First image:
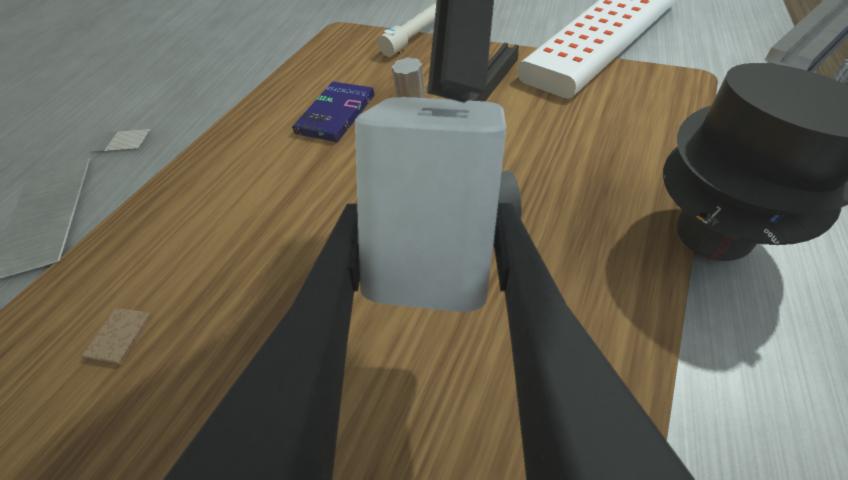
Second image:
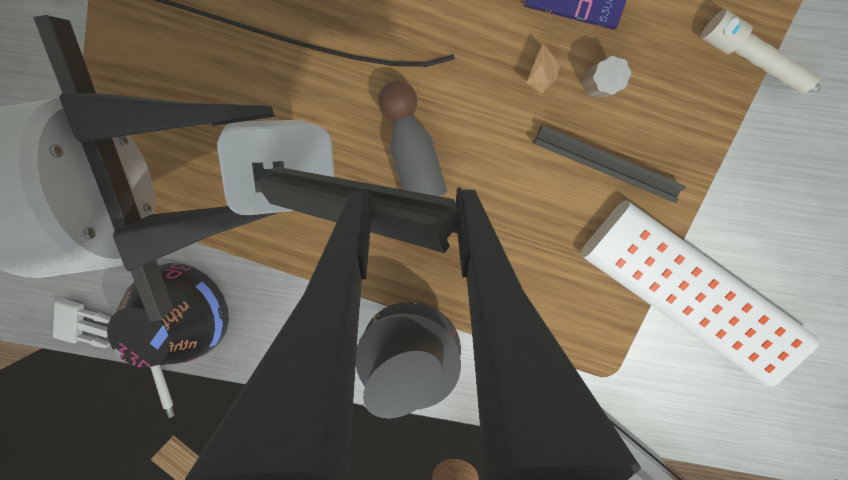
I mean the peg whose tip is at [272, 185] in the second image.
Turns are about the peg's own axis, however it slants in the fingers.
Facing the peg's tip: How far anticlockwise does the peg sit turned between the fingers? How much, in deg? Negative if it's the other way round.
-29.2

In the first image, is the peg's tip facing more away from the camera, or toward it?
Toward

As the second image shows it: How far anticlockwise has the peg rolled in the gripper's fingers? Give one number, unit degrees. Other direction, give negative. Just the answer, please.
+29.2
